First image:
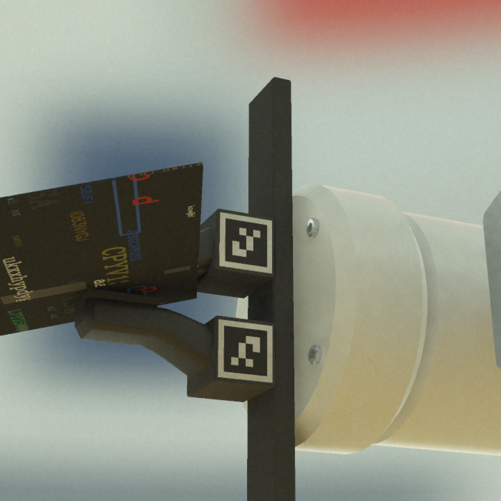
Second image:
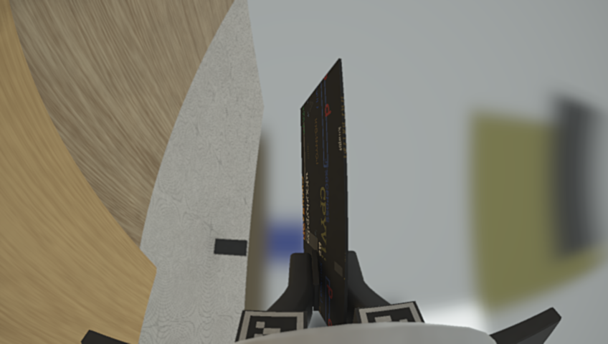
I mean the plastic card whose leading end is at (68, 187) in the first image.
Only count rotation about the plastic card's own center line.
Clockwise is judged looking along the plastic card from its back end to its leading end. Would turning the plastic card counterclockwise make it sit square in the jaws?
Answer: Yes
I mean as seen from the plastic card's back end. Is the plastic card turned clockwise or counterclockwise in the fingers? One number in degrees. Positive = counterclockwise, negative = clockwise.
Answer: -13
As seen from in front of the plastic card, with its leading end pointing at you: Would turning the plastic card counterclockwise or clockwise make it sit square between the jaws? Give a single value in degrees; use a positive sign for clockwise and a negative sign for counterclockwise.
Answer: +13
